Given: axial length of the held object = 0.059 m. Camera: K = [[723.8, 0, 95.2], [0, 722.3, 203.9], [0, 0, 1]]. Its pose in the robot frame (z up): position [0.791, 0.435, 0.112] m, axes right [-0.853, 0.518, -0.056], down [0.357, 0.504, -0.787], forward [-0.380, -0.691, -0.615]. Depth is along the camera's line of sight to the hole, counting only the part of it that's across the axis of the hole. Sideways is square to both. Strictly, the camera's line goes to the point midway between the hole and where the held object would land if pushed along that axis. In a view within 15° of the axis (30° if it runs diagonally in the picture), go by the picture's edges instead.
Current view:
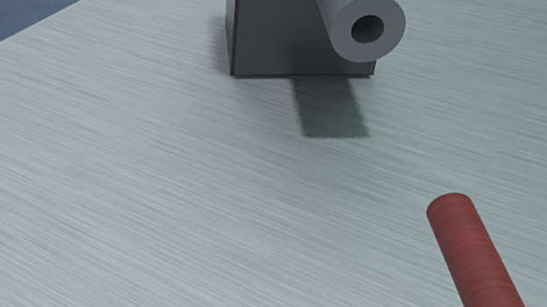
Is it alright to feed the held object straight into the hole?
Yes. It's lined up and straight, so slide it straight in.
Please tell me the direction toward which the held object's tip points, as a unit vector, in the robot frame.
[-0.60, -0.80, 0.00]
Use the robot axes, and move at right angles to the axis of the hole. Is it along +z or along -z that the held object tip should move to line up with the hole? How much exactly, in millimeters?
0.1 mm +z
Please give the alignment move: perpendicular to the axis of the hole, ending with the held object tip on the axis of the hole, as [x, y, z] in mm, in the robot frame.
[0.0, 0.0, 0.1]
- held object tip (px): (449, 209)
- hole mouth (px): (367, 29)
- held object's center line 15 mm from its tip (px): (472, 259)
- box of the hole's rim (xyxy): [351, 14, 384, 44]
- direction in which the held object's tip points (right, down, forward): [0.10, -0.62, 0.78]
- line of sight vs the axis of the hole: 28.0°
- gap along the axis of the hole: 85.2 mm
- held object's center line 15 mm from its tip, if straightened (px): (472, 260)
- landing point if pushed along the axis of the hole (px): (367, 29)
